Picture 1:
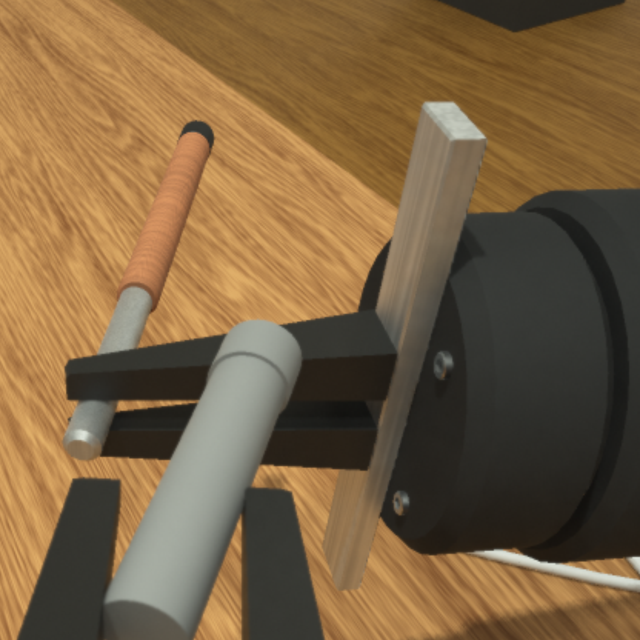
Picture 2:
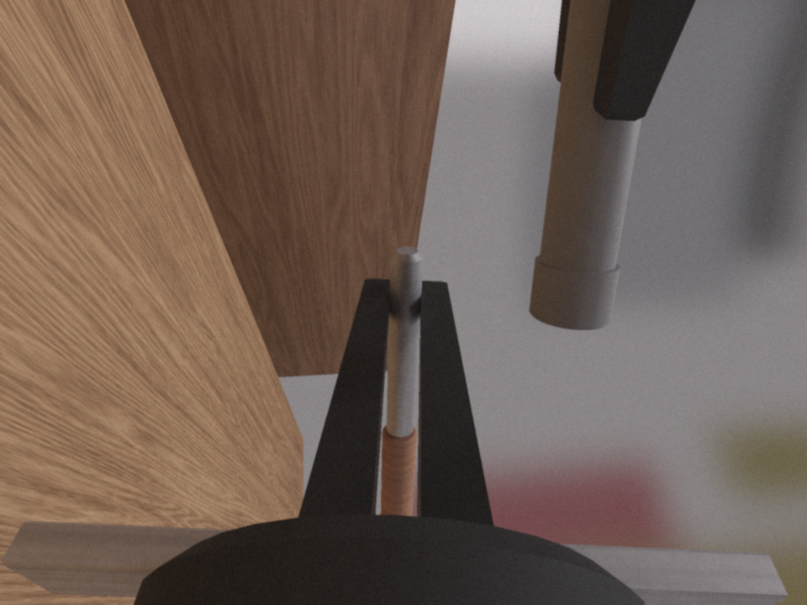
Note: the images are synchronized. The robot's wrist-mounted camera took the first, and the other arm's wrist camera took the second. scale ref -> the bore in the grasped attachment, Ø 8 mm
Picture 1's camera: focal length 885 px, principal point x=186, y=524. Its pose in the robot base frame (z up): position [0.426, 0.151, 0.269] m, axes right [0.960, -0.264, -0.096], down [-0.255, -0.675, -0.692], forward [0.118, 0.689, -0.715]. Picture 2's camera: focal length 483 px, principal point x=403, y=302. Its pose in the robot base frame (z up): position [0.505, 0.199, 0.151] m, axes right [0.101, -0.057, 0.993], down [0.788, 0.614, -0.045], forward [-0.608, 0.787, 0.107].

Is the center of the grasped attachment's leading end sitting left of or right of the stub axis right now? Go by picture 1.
right

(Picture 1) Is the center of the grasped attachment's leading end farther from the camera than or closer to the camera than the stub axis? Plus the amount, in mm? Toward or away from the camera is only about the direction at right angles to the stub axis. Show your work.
Picture 1: leading end at x=262, y=354, stub at x=80, y=450
Picture 2: leading end at x=568, y=316, stub at x=407, y=250
Let g be the gap along the axis, d the offset away from picture 1's camera, and s the offset to the right in picture 1
s ≈ 25.0 mm
In picture 1 it looks -24.2 mm out along the axis: 0.69 g + 0.72 d - 0.08 s = -24.2
In picture 2 it looks 27.0 mm across the axis (right is positive): -0.98 d - 0.19 s = 27.0
Solving: g = 1.6 mm, d = -32.4 mm
Answer: 32.4 mm closer

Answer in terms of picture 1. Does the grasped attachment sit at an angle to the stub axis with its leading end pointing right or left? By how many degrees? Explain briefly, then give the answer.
Leading end at x=262, y=354
50 mm back along its center line: x=162, y=586
If it were straight, that would be at x=220, y=595
The difference has a component of 57.0 px left
At about 8.39 px/mm, that's 57.0 / 8.39 = 6.8 mm
Its back end leans asin(6.8 / 50) = 8° that way, so its leading end points right
Answer: 8° right

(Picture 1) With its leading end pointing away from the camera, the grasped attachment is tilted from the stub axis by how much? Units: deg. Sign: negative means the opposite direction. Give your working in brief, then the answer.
If it were straight, the grasped attachment would be seen about 34° from end-on
It's seen about 36° from end-on
Its back end leans 36 - 34 = 2° farther from the camera, so its leading end points closer to the camera
Answer: -2
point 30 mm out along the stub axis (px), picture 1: x=35, y=571
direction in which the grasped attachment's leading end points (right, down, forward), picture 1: [0.30, -0.68, 0.67]
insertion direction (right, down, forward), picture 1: [0.16, -0.70, 0.69]
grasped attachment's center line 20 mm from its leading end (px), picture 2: x=586, y=192
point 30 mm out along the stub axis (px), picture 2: x=413, y=106
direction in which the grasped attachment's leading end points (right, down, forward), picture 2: [-0.02, 0.94, 0.33]
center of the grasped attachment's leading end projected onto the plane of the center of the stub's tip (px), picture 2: x=566, y=325
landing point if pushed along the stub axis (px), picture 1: x=263, y=347
